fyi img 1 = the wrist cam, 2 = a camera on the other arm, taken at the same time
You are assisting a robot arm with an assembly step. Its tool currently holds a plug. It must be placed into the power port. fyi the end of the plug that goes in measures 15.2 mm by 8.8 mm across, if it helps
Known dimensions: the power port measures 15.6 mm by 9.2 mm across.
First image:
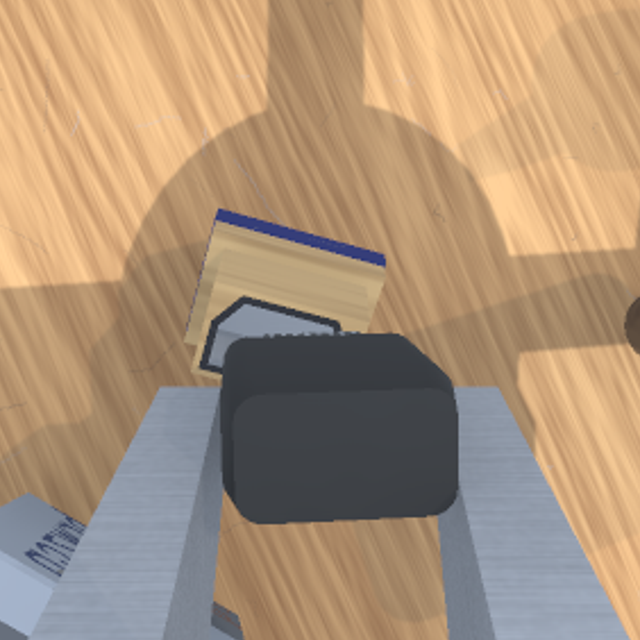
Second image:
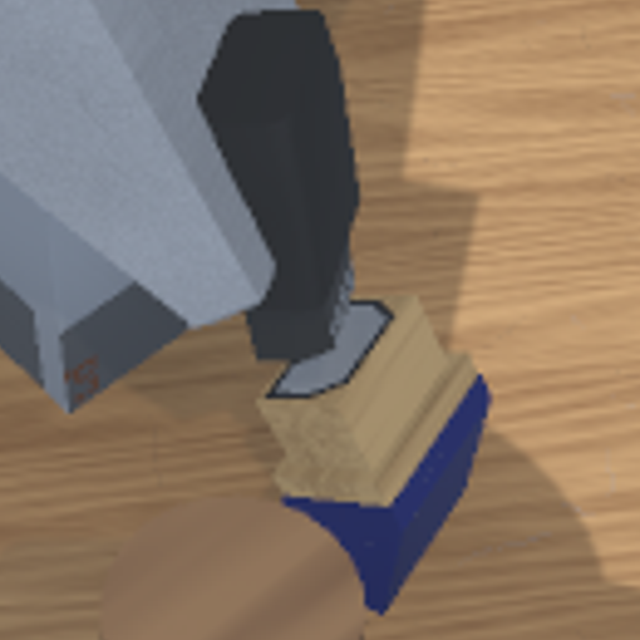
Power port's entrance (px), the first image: (279, 348)
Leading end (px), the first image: (312, 370)
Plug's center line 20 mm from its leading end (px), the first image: (329, 413)
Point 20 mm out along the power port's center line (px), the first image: (269, 437)
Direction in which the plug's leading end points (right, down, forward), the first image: [-0.10, -0.12, 0.99]
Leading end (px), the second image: (309, 316)
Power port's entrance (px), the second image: (335, 348)
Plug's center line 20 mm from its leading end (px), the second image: (280, 178)
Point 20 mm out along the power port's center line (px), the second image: (266, 215)
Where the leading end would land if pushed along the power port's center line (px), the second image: (337, 370)
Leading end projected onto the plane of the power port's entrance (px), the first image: (313, 337)
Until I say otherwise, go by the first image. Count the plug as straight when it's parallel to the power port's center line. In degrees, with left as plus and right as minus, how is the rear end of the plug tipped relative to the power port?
-4.2°
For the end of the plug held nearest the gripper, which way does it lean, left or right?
right
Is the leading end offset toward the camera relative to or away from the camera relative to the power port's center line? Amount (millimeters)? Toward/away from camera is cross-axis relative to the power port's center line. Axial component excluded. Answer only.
Toward, 2 mm
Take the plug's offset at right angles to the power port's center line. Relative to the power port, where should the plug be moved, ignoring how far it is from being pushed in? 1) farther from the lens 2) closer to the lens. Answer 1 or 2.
1
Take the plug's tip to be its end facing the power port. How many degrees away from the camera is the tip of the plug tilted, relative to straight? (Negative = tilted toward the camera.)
17.6°
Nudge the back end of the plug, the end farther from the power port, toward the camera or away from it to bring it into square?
Away from it
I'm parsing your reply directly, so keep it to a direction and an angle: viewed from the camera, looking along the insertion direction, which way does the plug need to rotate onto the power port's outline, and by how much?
clockwise 16.5°
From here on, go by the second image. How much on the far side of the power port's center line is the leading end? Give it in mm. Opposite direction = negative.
-4
